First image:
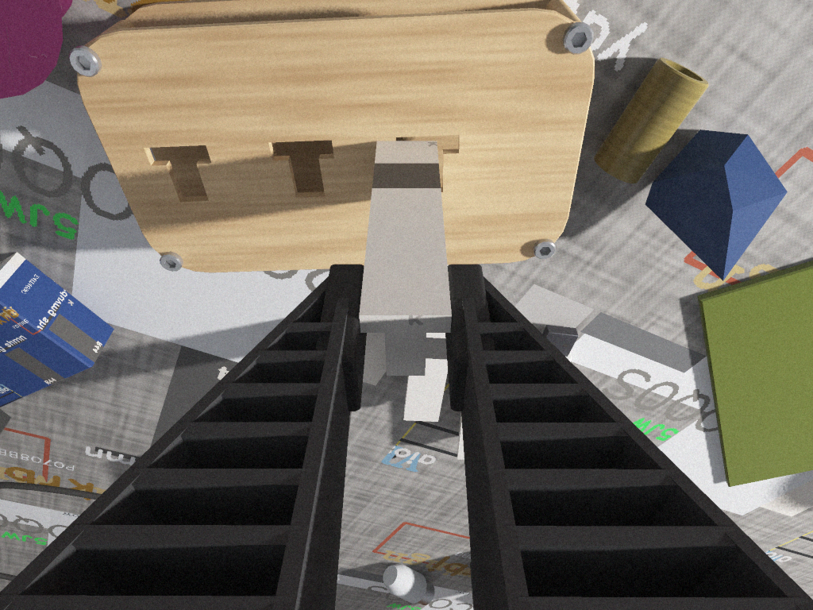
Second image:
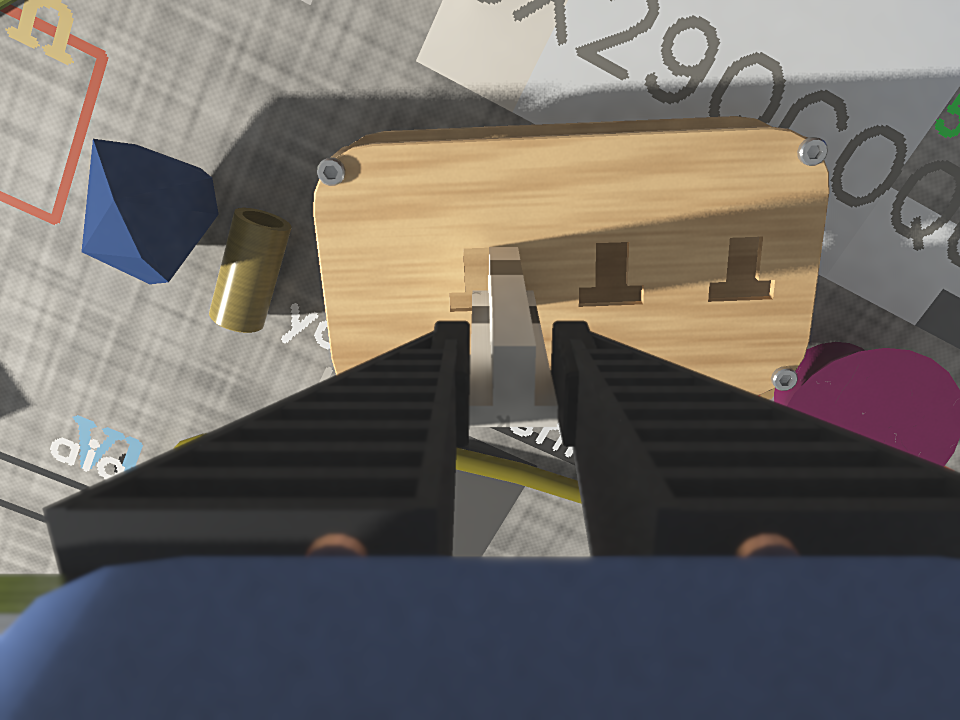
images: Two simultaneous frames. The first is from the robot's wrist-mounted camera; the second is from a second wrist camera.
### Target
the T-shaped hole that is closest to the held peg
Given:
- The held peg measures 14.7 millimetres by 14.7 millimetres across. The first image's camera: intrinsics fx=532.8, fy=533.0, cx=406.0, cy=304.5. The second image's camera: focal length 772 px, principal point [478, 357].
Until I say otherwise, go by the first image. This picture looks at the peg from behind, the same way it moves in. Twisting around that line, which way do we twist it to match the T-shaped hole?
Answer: Counterclockwise.
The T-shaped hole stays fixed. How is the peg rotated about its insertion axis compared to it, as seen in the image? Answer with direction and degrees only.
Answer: clockwise 2 degrees
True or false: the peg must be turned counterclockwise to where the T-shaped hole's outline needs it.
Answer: True
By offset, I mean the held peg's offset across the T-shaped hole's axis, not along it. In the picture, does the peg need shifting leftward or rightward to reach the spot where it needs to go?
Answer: It needs shifting rightward.
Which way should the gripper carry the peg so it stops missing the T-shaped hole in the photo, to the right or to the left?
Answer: It should carry it to the right.
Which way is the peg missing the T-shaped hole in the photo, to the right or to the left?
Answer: It's missing it to the left.
